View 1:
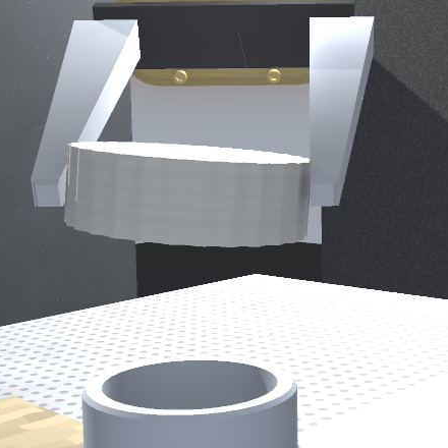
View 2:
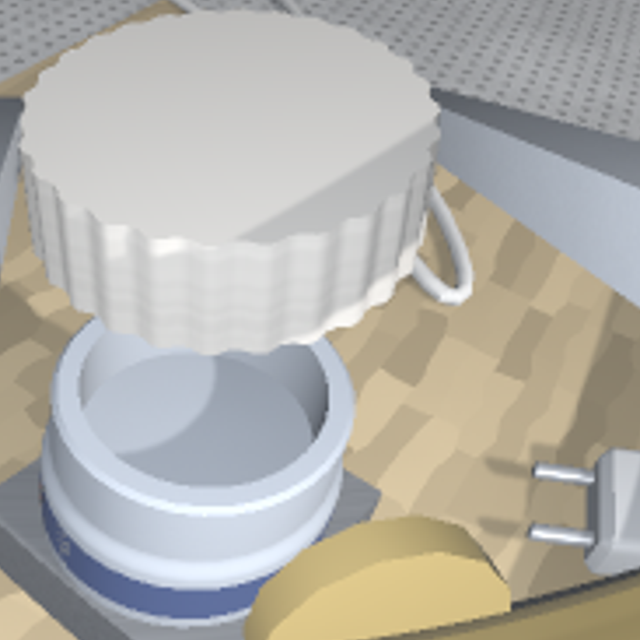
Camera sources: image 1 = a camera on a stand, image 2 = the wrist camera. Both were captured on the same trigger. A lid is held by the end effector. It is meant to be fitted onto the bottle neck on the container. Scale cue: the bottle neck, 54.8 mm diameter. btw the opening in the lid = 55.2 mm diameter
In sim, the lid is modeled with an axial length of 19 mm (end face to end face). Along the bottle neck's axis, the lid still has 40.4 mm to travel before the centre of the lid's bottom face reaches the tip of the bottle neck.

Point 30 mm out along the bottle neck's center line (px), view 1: (187, 267)
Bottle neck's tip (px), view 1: (190, 382)
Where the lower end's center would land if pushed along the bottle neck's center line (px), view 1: (190, 384)
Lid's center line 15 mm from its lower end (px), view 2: (228, 127)
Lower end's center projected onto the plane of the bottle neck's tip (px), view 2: (202, 379)

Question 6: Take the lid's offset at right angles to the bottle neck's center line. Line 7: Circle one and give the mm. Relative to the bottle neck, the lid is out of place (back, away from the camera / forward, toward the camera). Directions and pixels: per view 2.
Back, away from the camera, 1.4 mm

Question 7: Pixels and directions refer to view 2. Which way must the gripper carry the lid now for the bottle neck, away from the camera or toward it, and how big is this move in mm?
Toward the camera, 1.4 mm.
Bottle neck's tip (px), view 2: (205, 385)
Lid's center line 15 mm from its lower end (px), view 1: (190, 167)
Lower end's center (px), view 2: (227, 208)
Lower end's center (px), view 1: (186, 226)

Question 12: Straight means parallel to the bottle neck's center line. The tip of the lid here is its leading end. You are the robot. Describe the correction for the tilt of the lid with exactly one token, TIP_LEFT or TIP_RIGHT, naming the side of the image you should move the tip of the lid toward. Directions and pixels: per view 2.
TIP_LEFT

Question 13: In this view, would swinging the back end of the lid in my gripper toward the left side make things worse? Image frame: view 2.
Yes

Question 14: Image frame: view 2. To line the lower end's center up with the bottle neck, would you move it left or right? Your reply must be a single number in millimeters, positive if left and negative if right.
-0.7

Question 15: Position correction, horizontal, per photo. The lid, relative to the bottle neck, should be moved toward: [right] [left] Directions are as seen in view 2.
Right

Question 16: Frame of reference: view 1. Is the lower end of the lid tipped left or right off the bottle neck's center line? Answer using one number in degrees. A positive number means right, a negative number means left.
-5
